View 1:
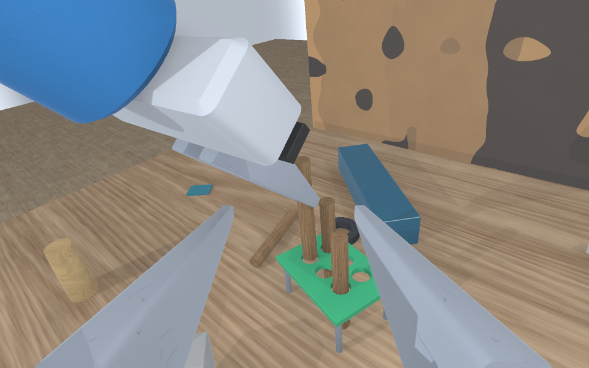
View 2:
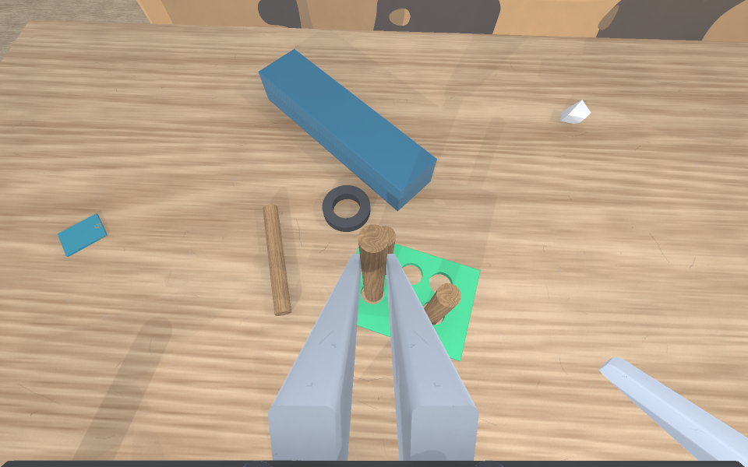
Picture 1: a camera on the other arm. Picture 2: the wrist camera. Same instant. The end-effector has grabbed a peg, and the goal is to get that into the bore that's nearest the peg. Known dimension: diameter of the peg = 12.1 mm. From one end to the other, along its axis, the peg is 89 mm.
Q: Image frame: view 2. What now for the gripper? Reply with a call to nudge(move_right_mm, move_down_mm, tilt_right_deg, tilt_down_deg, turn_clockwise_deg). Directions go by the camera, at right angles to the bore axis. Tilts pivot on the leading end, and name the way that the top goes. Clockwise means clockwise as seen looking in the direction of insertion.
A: nudge(-0.7, -0.5, 0, 0, 0)
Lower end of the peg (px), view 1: (310, 255)
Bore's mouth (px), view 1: (310, 257)
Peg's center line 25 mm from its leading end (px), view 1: (307, 232)
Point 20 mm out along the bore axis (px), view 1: (308, 238)
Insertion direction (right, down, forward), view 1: [0.09, 0.86, 0.51]
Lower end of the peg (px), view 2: (373, 292)
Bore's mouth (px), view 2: (372, 292)
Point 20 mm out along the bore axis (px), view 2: (372, 284)
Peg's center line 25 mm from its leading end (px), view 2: (373, 281)
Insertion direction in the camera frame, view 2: [0.00, 0.40, 0.92]
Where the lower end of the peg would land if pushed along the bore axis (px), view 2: (373, 293)
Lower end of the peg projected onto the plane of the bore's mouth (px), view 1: (310, 258)
